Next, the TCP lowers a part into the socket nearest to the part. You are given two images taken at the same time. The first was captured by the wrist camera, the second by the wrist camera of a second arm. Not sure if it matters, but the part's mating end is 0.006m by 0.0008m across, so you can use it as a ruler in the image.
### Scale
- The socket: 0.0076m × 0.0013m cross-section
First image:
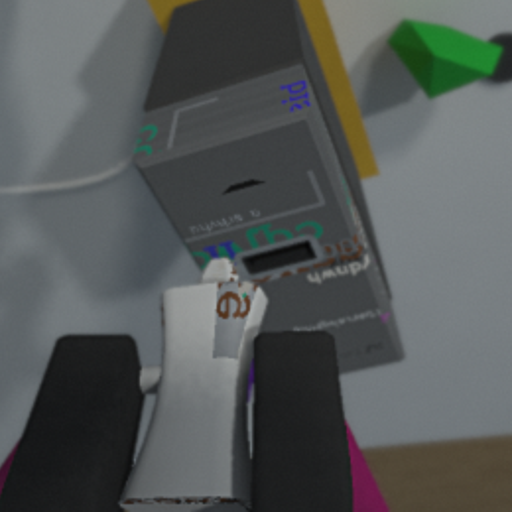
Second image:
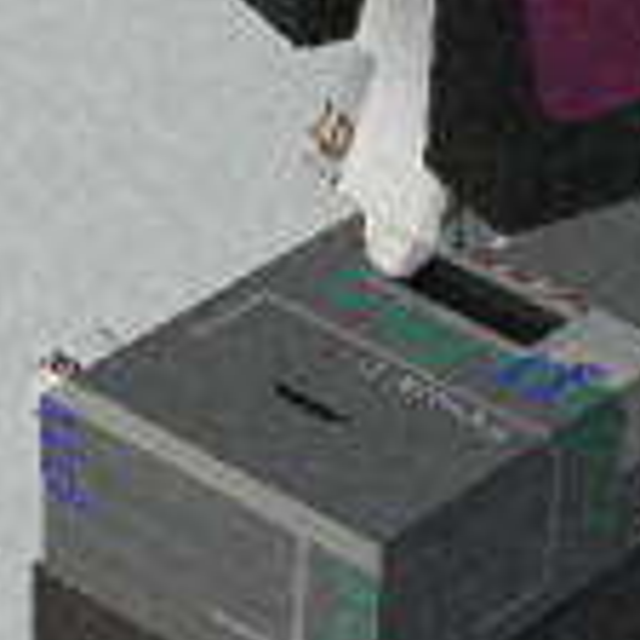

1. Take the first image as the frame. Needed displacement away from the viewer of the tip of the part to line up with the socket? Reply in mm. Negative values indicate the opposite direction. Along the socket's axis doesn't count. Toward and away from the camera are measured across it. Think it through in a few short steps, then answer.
The first image: tip at (218, 259), socket at (242, 185)
The second image: tip at (384, 267), socket at (307, 404)
Let g be the gap along the axis, d the offset away from the first image's camera, and s the offset to the right in the first image
s ≈ -3.2 mm
In the first image it looks 10.0 mm out along the axis: 0.69 g + 0.72 d + 0.02 s = 10.0
In the second image it looks 4.4 mm across the axis (right is positive): 0.88 d - 0.47 s = 4.4
Solving: g = 11.2 mm, d = 3.3 mm
Answer: -3.3
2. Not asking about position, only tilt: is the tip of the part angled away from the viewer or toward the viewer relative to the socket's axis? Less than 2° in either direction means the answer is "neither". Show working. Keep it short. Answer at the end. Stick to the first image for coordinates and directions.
Tip at (218, 259)
20 mm back along its center line: (197, 434)
If it were straight, that would be at (208, 421)
The difference has a component of 16.2 px away from the viewer
At about 4.96 px/mm, that's 16.2 / 4.96 = 3.3 mm
Its back end leans asin(3.3 / 20) = 9° that way, so its tip points toward the viewer
Answer: toward
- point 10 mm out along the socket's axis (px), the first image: (241, 237)
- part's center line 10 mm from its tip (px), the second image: (421, 123)
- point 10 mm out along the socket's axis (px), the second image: (313, 267)
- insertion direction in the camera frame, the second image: [-0.06, 0.71, 0.71]
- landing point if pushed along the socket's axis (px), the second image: (374, 419)
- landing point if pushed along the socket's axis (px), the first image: (221, 200)
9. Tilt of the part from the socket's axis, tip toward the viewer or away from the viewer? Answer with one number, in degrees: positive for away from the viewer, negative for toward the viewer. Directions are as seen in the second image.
-2
